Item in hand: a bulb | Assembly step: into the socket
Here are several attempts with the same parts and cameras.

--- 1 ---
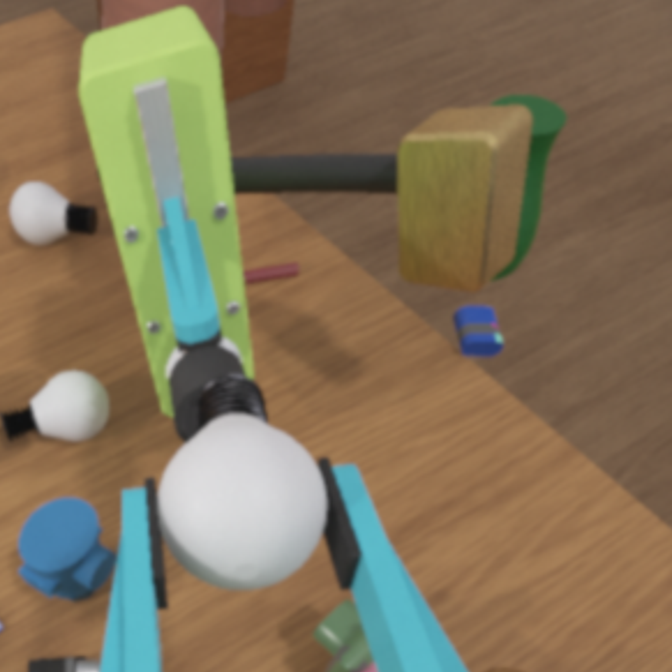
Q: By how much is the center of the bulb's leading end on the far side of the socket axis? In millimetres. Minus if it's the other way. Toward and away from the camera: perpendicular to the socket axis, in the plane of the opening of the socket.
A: -4.7
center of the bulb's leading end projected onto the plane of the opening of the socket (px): (230, 399)

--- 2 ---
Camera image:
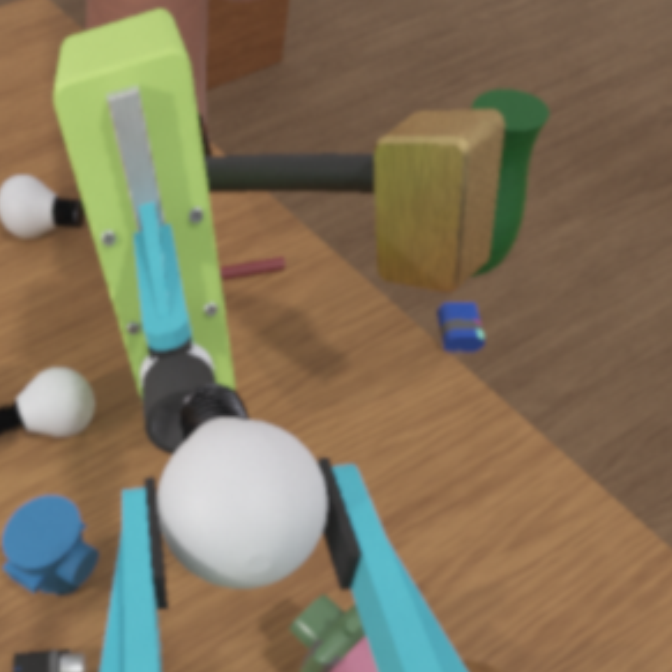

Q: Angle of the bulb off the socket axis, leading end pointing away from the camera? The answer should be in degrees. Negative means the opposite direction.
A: 6

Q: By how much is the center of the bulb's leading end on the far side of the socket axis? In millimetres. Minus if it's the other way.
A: -5.7
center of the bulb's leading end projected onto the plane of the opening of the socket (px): (209, 402)

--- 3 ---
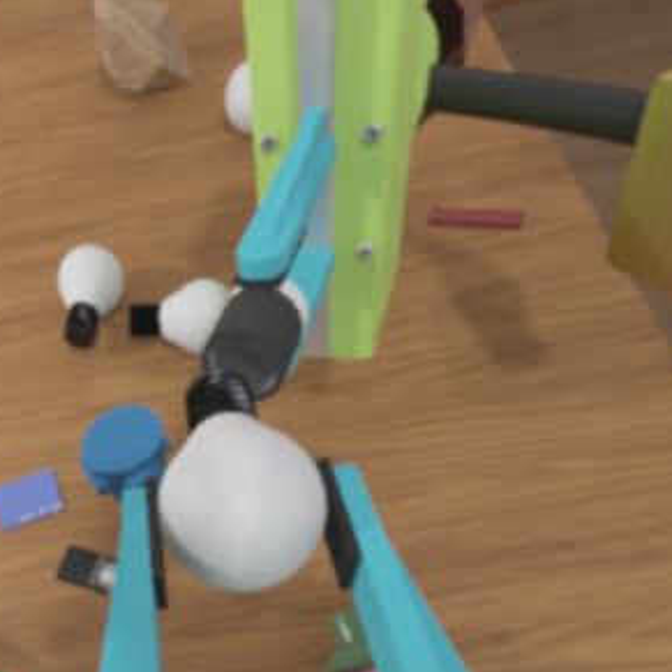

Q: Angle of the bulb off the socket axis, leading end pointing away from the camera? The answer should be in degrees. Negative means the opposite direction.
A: 11

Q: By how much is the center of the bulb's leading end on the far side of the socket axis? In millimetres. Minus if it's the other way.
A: 6.2
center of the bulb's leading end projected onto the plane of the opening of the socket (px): (224, 380)

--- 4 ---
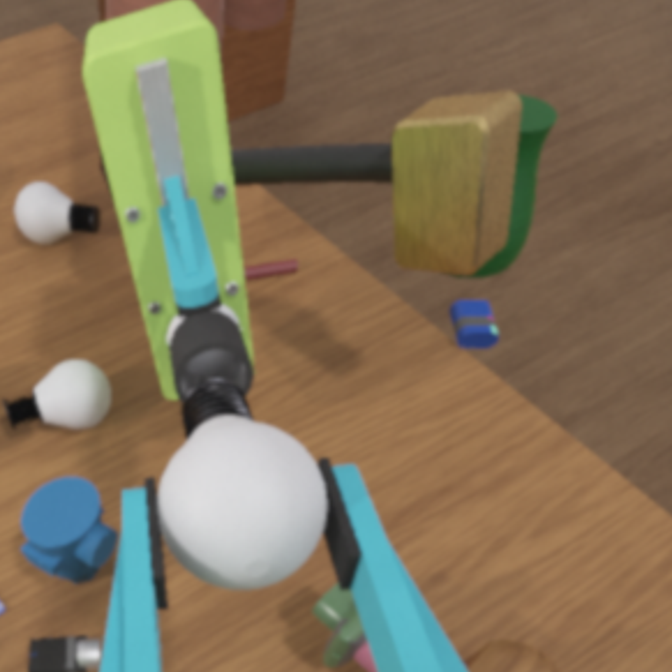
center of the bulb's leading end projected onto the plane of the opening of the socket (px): (207, 380)

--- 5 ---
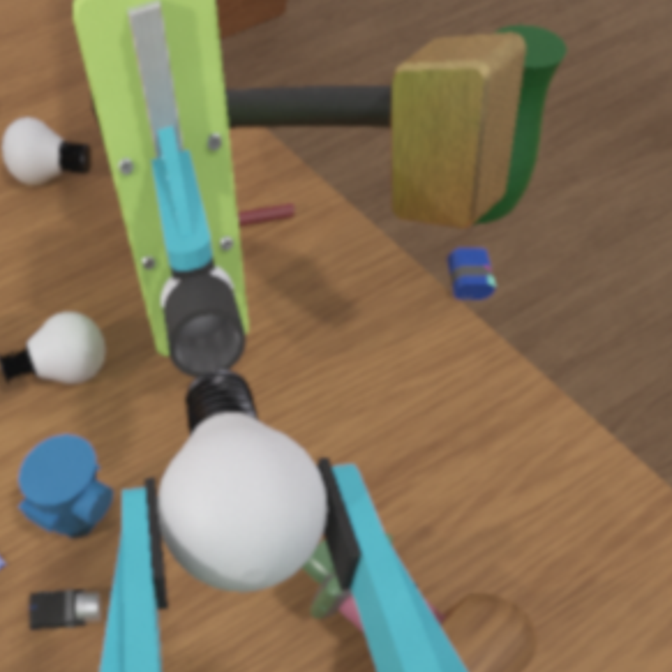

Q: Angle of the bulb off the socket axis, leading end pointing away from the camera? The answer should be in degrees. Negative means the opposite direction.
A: 0

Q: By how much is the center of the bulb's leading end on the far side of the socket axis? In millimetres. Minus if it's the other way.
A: 0.0
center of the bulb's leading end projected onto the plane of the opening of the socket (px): (207, 345)

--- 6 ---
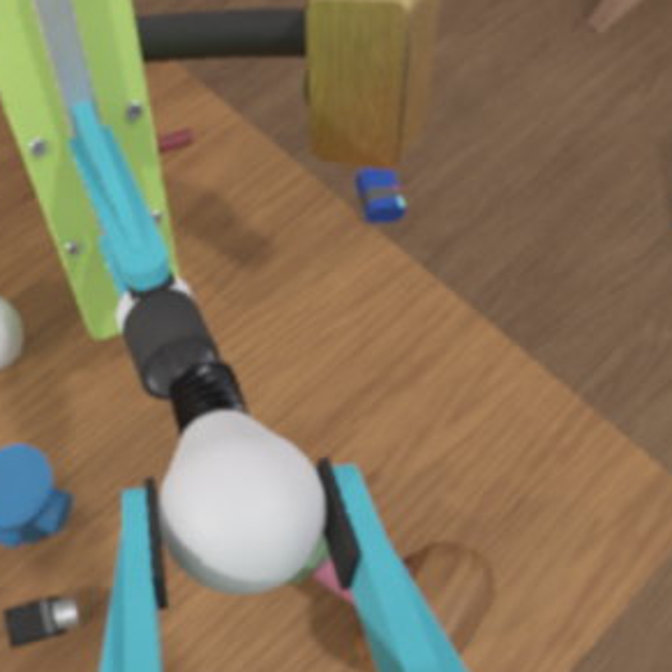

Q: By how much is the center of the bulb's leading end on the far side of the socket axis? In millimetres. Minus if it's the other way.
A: -3.7
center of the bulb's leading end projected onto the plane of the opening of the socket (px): (188, 354)

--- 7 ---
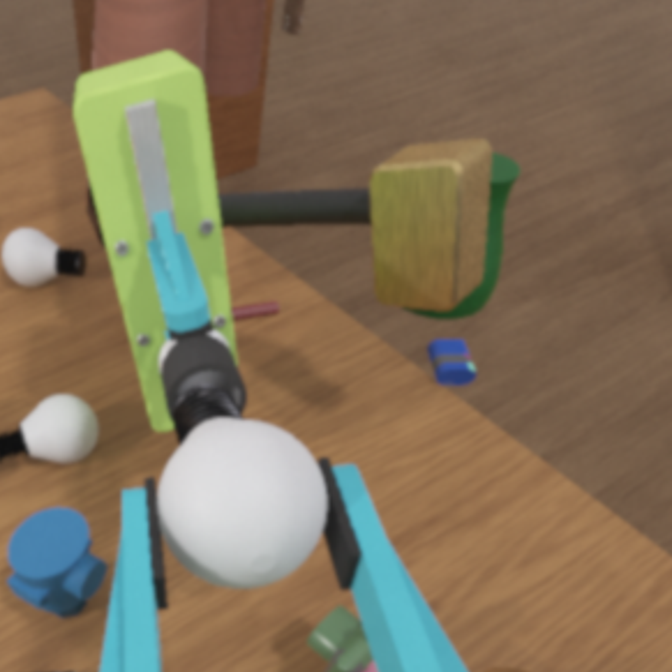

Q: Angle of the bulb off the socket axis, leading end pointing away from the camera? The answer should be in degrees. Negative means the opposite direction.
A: -2

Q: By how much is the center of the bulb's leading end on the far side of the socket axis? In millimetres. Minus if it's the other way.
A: -1.3
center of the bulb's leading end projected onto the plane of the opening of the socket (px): (199, 399)

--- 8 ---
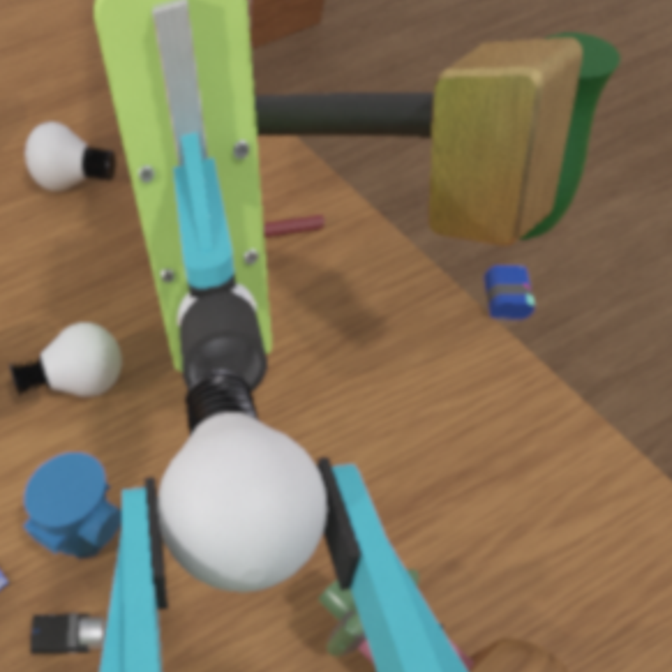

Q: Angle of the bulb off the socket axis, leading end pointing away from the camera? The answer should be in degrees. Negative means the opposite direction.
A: -1

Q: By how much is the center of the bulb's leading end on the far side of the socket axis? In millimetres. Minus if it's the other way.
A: 3.4
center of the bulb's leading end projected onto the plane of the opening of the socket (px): (215, 382)
